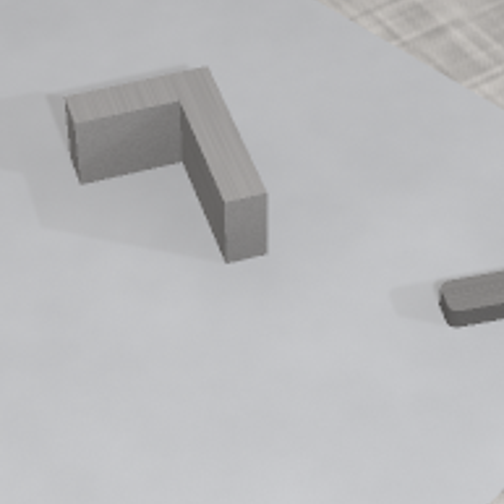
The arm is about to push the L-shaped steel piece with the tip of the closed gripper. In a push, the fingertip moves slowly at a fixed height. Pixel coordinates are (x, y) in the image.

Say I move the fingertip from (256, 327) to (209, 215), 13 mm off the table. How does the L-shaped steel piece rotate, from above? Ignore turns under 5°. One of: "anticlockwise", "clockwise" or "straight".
straight

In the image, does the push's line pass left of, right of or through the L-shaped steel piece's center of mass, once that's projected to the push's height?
Through it

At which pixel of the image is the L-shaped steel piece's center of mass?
(183, 150)

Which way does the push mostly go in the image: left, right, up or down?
up
